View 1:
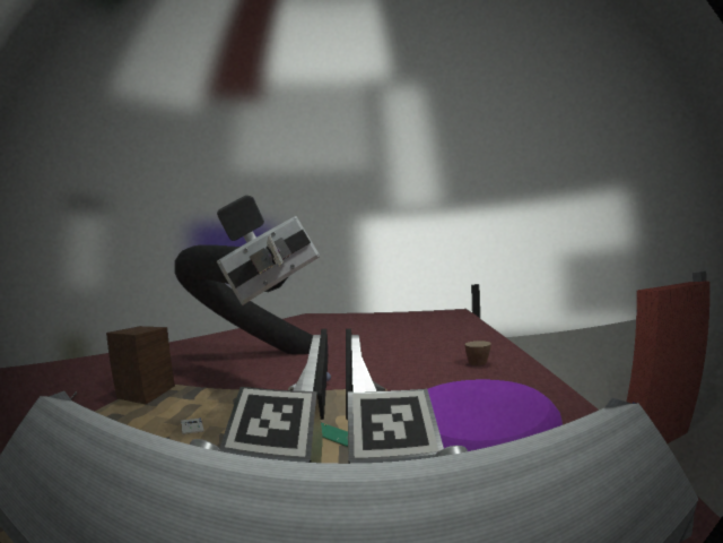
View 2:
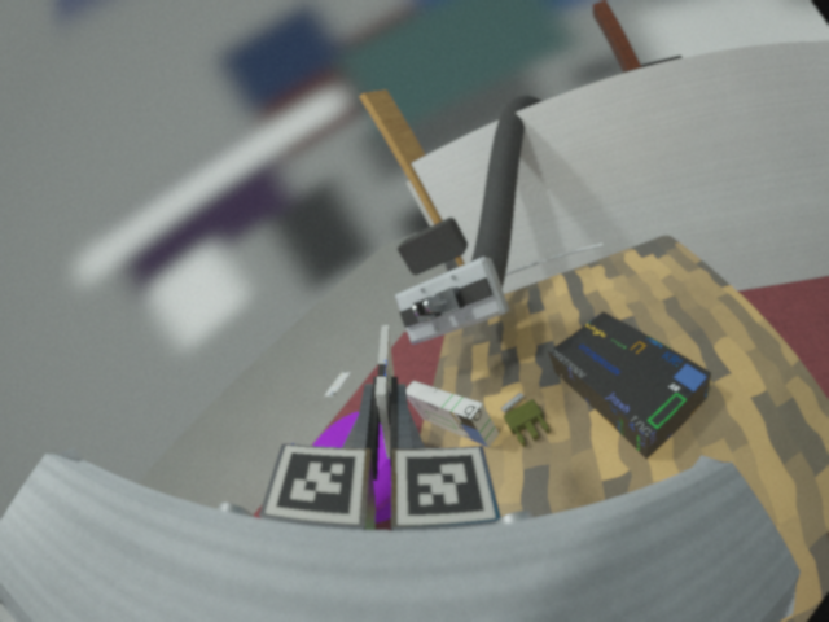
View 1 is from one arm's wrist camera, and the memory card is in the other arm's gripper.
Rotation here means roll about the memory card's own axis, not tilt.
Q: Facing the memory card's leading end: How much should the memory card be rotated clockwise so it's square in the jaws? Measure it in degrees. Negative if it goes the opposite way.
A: -5
